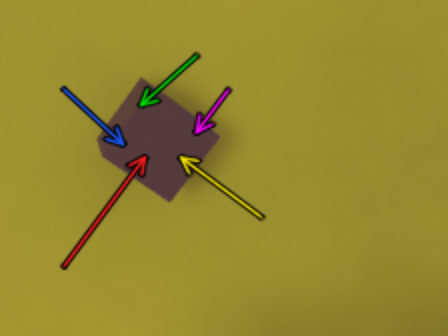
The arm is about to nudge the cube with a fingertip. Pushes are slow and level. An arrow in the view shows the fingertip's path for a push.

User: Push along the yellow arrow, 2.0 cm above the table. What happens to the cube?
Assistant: It slides along with almost no turn.
